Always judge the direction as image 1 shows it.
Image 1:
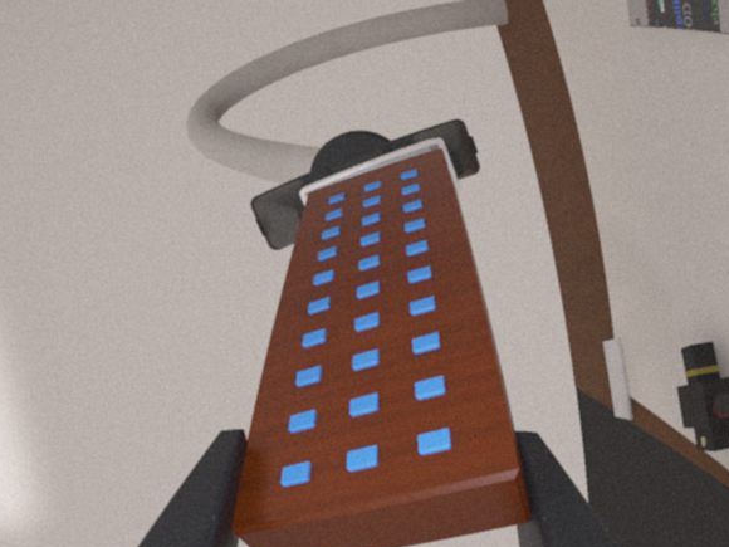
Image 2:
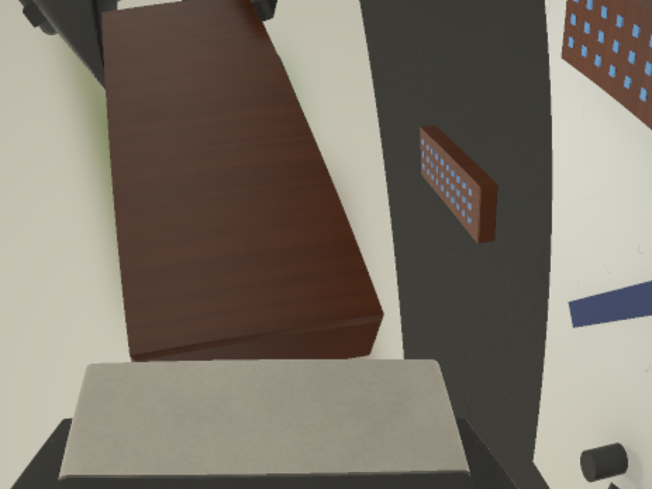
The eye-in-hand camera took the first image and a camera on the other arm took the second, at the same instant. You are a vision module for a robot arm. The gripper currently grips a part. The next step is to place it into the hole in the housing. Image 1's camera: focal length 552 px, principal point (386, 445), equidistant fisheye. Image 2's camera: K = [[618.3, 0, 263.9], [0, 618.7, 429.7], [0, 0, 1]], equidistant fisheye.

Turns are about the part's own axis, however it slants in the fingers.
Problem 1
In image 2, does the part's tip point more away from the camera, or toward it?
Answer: toward
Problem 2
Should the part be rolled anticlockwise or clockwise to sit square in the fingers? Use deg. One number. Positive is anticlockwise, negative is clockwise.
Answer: -21
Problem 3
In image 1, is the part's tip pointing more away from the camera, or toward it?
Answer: away
